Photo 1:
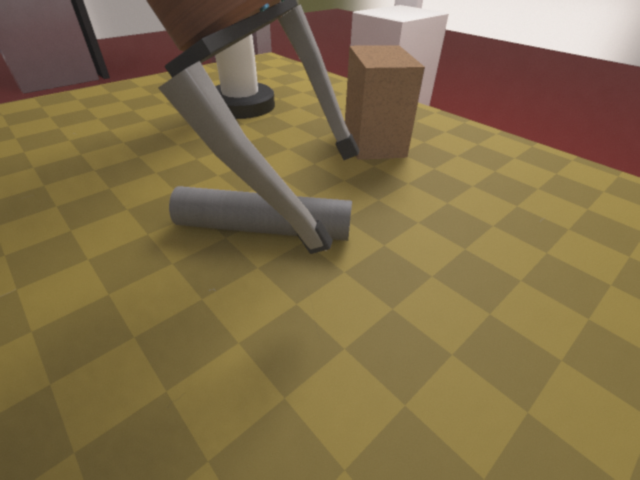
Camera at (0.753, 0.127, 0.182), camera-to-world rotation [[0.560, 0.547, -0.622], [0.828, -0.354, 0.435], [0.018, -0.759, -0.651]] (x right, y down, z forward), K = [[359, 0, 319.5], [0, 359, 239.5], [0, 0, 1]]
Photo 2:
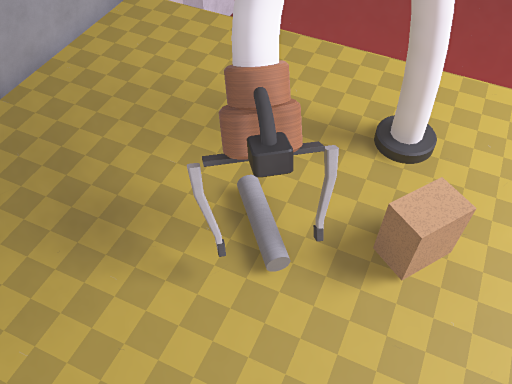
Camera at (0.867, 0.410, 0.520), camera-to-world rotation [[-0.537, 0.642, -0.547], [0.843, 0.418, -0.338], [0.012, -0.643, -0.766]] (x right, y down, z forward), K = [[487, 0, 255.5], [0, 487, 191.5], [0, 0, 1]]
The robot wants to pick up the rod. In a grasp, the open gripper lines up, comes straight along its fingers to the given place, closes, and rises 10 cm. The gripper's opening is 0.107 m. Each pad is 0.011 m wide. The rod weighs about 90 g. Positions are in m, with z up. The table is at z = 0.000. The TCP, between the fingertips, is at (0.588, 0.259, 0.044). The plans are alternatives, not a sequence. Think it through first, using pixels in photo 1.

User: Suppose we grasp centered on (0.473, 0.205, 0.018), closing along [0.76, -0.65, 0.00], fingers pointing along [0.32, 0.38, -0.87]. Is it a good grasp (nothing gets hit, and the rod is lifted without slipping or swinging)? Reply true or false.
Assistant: Open fingertips: (187, 211) and (228, 148)
Their height above the table: 0.018 m
Way in: a finger hits the rod at (169, 202).
Answer: false

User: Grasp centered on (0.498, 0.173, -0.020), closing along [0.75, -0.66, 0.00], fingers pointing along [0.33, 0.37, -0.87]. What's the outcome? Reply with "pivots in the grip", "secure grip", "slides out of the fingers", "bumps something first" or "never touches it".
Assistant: Open fingertips: (165, 282) and (215, 202)
Their height above the table: -0.020 m
Way in: a finger hits the table at (128, 267).
Answer: bumps something first

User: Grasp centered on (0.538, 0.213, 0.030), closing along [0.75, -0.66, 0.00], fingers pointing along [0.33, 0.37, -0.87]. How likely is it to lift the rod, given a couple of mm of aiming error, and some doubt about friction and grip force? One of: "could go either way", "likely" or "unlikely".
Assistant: Open fingertips: (227, 242) and (267, 162)
Their height above the table: 0.030 m
Way in: clear.
The fingers overlap it by 0.003 m from their tips.
They meet a corner or a slope.
That's too steep for friction to hold.
Answer: unlikely

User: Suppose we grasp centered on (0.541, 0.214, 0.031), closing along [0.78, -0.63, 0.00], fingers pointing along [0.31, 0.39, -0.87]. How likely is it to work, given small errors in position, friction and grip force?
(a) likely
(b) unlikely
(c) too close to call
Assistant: Open fingertips: (234, 243) and (267, 162)
Their height above the table: 0.031 m
Way in: clear.
The fingers overlap it by 0.003 m from their tips.
They meet a corner or a slope.
That's too steep for friction to hold.
Answer: b

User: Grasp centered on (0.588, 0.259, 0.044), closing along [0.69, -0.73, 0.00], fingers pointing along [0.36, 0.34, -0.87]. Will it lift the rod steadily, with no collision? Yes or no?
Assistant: Open fingertips: (323, 242) and (350, 158)
Their height above the table: 0.044 m
Way in: clear.
Between the pads: nothing. They close 0.012 m short of it.
Answer: No

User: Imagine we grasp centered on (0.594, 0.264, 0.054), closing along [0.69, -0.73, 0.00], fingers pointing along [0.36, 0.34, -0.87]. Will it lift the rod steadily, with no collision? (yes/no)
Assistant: Open fingertips: (337, 232) and (362, 148)
Their height above the table: 0.054 m
Way in: clear.
Between the pads: nothing. They close 0.042 m to the side of it.
Answer: no
